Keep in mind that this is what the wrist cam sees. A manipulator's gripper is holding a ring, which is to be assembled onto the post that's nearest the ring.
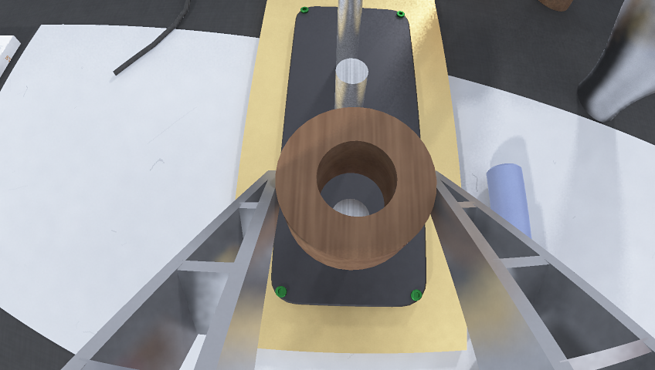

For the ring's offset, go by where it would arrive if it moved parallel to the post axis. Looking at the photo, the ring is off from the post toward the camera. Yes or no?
No

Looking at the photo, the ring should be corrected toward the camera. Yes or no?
Yes
